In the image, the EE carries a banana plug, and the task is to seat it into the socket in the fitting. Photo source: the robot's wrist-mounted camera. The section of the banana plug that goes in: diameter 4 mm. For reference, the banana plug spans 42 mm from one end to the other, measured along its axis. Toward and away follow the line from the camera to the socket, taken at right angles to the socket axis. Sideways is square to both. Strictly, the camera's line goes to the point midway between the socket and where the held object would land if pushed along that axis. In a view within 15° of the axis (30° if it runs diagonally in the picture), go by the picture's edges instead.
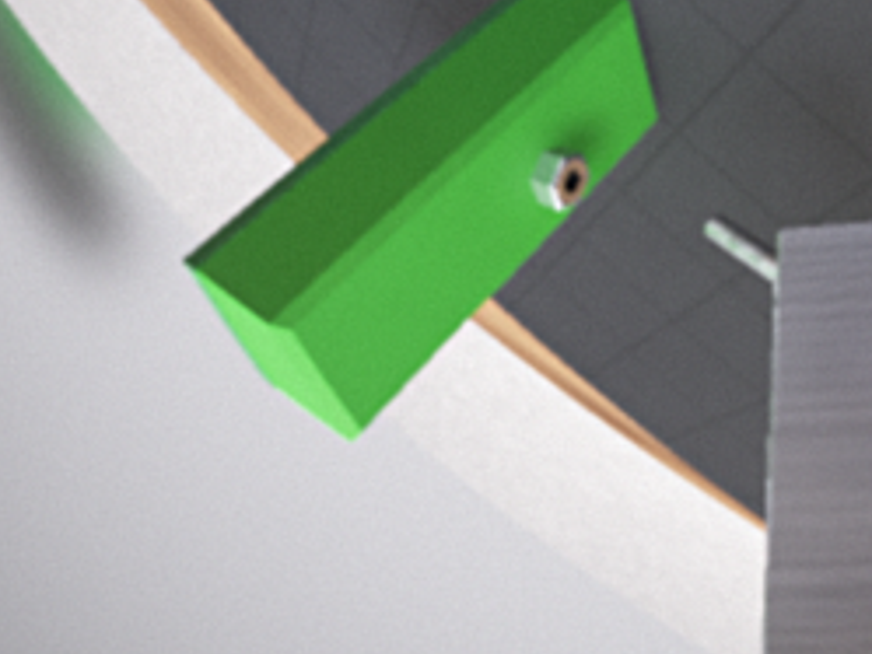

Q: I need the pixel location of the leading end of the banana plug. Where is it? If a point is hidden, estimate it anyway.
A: [713, 223]

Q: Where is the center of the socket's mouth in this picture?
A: [572, 181]

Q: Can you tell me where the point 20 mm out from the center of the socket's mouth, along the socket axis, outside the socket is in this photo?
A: [668, 215]

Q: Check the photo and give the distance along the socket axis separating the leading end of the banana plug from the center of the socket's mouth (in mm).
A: 27.6 mm

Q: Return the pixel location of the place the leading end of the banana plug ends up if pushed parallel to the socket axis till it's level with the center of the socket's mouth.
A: [576, 177]

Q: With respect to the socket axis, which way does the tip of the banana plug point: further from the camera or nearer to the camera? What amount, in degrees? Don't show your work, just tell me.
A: further, 11 degrees

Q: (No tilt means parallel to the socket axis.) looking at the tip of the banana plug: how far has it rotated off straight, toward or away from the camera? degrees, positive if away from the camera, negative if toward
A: +11°

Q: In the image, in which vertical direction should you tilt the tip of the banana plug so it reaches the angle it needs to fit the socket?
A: Down

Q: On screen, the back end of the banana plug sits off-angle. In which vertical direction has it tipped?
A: Down

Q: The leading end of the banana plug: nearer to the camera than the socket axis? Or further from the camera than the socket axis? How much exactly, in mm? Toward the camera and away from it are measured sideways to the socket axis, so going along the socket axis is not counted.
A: further, 0.8 mm

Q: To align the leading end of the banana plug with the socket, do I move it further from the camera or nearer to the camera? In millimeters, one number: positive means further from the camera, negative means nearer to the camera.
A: -0.8
